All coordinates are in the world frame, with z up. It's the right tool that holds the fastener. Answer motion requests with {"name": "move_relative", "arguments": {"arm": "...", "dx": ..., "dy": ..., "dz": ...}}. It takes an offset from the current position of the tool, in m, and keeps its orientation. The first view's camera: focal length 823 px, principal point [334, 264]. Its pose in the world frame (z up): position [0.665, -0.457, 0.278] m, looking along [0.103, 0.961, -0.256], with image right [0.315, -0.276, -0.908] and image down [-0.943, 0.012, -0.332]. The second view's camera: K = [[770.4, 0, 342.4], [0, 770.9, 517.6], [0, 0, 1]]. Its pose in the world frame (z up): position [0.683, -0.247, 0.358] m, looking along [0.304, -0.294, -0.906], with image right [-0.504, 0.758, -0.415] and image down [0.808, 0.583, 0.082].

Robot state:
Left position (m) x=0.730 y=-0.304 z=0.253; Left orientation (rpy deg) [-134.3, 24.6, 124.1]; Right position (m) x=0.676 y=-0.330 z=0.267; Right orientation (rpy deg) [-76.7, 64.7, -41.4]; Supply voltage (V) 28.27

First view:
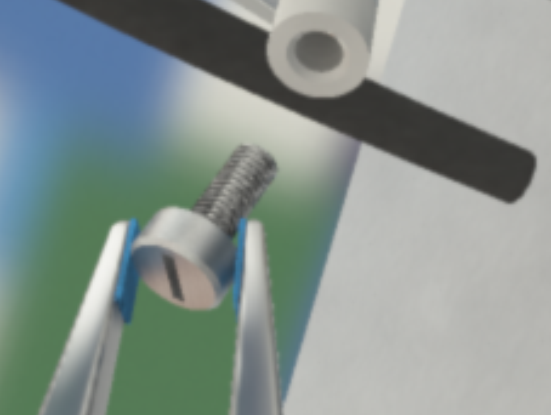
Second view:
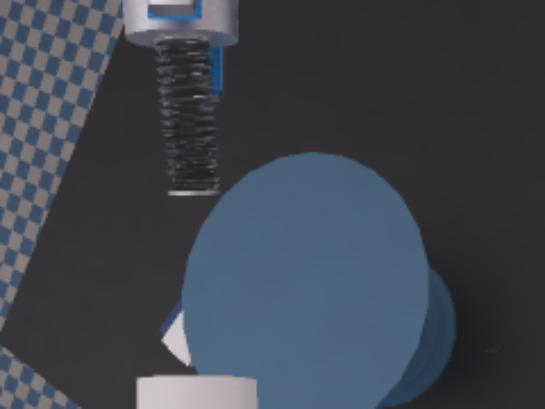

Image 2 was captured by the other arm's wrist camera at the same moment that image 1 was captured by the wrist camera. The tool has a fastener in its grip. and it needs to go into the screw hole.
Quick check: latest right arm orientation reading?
[-76.7, 64.7, -41.4]

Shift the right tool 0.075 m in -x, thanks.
{"name": "move_relative", "arguments": {"arm": "right", "dx": -0.075, "dy": 0.000, "dz": 0.000}}
